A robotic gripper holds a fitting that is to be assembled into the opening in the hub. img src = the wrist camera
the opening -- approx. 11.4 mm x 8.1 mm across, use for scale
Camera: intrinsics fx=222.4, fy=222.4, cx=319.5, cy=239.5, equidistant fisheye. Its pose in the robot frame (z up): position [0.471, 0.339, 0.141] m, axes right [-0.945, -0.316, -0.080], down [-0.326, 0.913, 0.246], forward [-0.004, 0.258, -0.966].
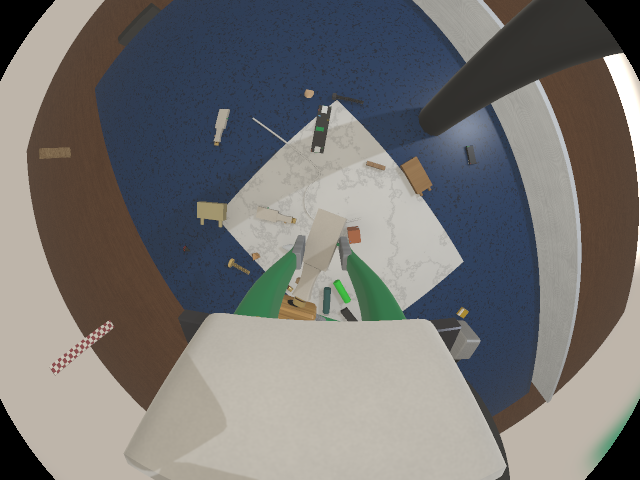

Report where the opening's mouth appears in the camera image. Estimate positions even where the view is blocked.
[294, 303]

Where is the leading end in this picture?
[298, 304]

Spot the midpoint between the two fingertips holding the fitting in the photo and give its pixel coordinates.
[322, 242]

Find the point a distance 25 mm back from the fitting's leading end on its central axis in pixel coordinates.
[309, 276]

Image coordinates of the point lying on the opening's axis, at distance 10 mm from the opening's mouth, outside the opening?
[297, 293]

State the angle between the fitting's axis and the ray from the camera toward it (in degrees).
64.1 deg

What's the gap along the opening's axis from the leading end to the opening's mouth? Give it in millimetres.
3.1 mm

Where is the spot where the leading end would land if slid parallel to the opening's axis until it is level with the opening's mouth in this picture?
[297, 307]

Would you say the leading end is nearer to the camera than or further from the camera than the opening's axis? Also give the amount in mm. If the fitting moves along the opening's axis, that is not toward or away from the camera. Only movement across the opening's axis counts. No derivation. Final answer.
nearer, 4.5 mm

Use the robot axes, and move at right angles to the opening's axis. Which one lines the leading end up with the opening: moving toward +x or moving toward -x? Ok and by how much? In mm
+x, 3.5 mm

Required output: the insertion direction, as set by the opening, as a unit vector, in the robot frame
[0.00, 1.00, -0.01]

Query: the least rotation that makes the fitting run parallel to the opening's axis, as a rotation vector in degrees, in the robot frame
[-7, 0, 2]

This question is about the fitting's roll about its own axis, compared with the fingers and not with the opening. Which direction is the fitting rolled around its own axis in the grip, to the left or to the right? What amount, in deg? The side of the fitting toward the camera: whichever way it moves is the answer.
Unclear from this view: somewhere between 28.0 deg left and 8.0 deg right. A closer look or another angle would help.

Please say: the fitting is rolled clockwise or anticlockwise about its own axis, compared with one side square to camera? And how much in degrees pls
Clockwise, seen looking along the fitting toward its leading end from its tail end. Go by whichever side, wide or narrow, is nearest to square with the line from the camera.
Unclear from this view: somewhere between 37.0 deg clockwise and 2.0 deg clockwise. A closer look or another angle would help.

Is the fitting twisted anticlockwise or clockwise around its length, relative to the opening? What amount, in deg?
Hard to tell from this view: probably between 45.0 deg clockwise and 10.0 deg clockwise. I'd look again from closer, or from another side.

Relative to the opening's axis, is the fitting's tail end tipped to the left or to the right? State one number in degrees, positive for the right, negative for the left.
1.7

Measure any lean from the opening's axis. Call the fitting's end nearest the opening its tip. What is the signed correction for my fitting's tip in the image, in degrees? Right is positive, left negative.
1.7°

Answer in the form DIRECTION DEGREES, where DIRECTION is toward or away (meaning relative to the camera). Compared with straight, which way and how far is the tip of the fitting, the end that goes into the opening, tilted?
toward 7.2

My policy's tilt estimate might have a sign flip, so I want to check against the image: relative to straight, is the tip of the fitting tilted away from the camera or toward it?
The tip is tilted toward the camera.

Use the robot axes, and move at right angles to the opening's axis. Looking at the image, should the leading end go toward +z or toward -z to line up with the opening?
-z
